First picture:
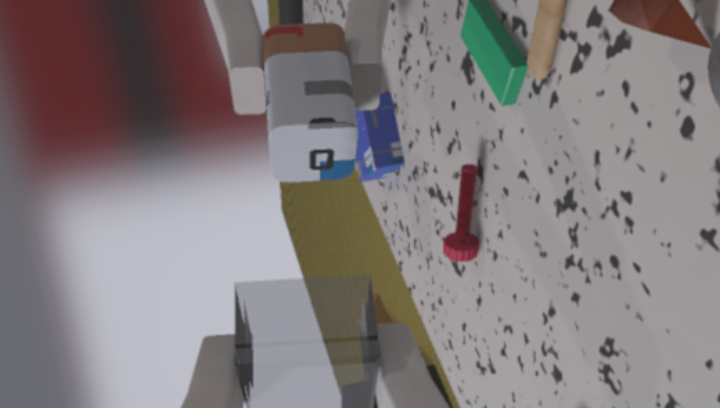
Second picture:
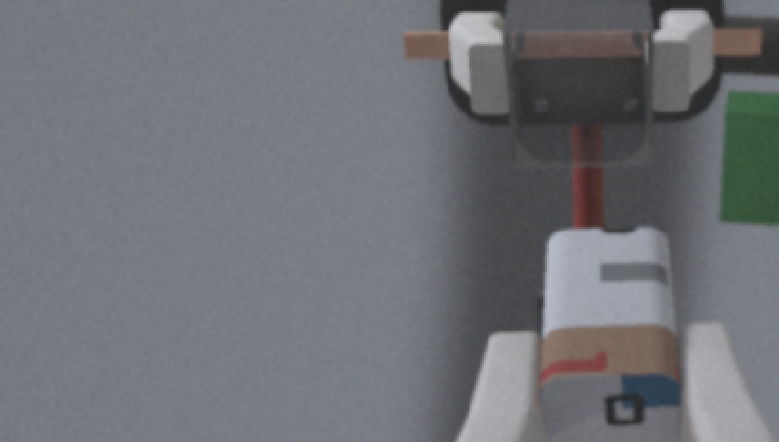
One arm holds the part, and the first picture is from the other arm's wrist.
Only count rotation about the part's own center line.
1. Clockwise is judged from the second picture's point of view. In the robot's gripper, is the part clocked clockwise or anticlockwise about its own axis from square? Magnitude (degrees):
0°
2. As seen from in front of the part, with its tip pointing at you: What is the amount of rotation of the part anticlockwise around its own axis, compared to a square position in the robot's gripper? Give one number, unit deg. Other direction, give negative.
0
